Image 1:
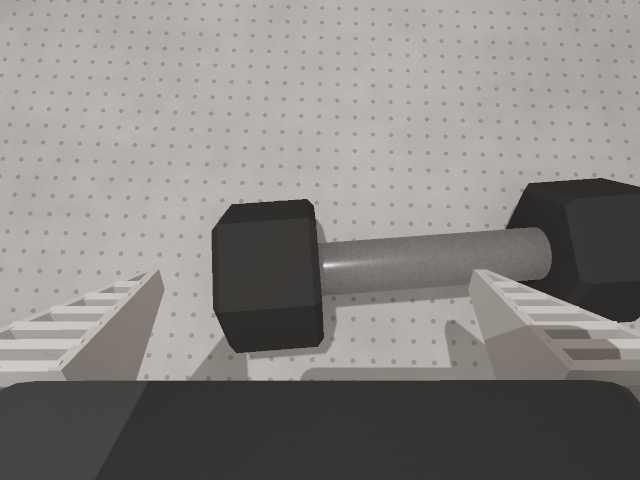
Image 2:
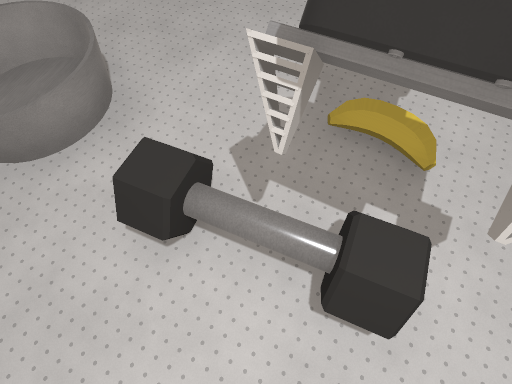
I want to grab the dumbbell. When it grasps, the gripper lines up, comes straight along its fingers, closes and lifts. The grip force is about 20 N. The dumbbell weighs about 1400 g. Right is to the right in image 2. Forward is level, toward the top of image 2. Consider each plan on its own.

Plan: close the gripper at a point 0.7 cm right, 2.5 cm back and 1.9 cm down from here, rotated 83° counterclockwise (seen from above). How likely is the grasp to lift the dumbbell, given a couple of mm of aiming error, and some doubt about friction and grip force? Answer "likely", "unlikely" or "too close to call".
unlikely

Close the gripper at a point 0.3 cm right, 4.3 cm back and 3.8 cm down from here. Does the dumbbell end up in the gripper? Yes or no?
No

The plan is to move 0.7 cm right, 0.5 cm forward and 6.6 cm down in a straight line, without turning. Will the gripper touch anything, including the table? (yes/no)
no
